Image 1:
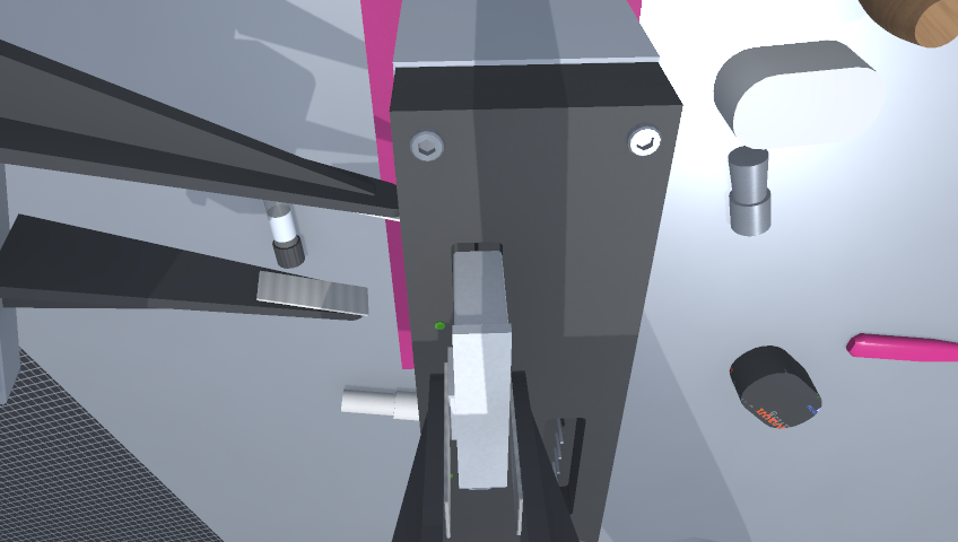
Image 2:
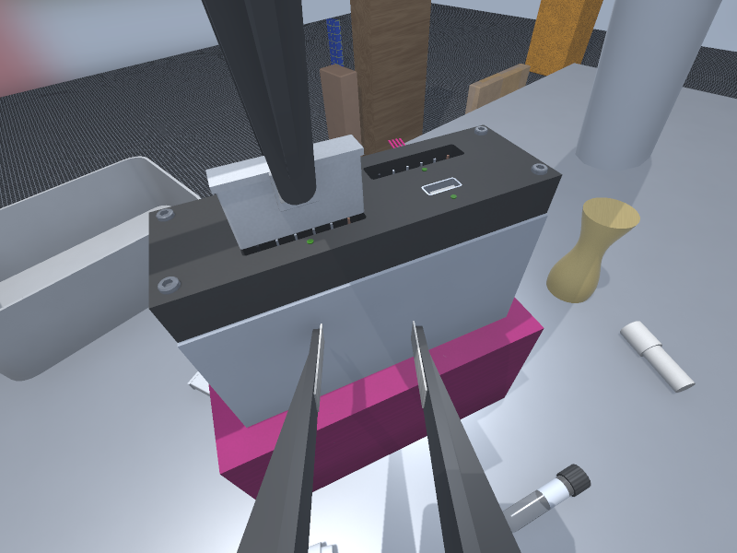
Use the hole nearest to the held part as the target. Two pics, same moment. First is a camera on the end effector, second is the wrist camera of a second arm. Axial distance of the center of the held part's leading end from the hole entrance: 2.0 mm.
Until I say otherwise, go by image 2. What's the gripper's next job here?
It's lined up and straight, so guide it straight in.
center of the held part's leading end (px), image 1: (478, 330)
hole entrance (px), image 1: (477, 323)
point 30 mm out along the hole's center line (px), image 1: (484, 451)
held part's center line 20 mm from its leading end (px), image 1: (482, 412)
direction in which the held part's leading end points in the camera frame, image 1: [-0.03, -0.63, 0.77]
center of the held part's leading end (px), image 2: (301, 222)
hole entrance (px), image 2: (303, 227)
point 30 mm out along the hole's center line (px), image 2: (281, 134)
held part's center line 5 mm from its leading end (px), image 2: (298, 209)
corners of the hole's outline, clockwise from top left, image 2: (237, 238), (356, 202), (367, 218), (242, 256)
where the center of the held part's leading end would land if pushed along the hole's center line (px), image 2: (302, 228)
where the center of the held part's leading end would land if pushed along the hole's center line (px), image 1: (478, 322)
